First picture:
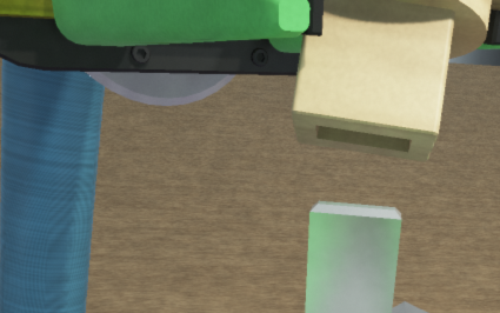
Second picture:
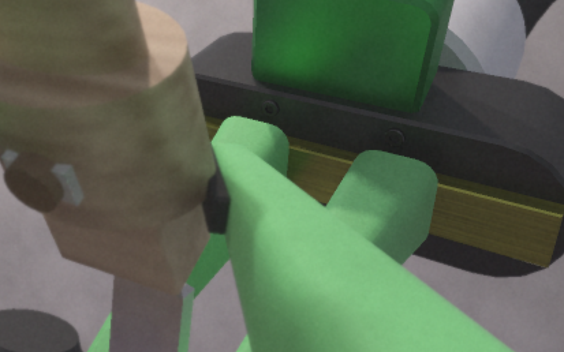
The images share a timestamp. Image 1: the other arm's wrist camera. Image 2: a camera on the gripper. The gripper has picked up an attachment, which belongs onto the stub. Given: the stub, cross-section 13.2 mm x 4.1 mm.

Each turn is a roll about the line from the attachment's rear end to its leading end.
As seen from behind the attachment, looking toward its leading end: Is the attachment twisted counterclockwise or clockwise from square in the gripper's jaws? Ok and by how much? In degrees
clockwise, 26°
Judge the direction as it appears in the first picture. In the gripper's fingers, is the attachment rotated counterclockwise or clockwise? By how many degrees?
counterclockwise, 26°
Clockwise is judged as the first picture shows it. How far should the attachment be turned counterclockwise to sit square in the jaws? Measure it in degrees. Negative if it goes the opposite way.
-26
